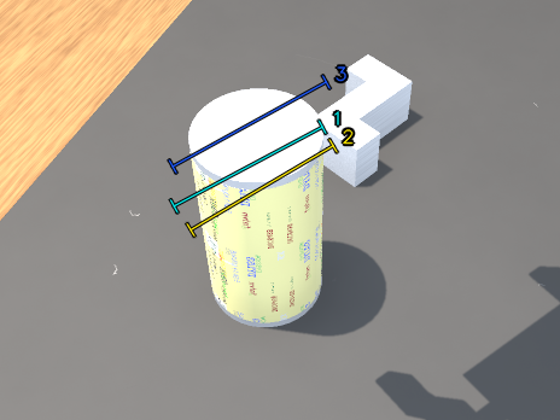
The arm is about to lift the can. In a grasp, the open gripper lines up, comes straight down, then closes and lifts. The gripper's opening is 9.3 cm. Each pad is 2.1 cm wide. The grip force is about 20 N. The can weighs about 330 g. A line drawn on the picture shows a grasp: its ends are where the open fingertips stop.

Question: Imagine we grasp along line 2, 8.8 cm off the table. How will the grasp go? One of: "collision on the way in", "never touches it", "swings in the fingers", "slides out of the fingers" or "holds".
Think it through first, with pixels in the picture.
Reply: Open fingertips: (190, 229) and (333, 145)
Way in: clear.
The fingers overlap it by 3.4 cm from their tips.
Width at the pads: 6.5 cm
Once gripped, the pads press on it head-on.
Weight: about 330 g
Center of mass: (262, 215), 0.4 cm horizontally from the middle of where it's gripped
The pads can hold that.
Answer: holds
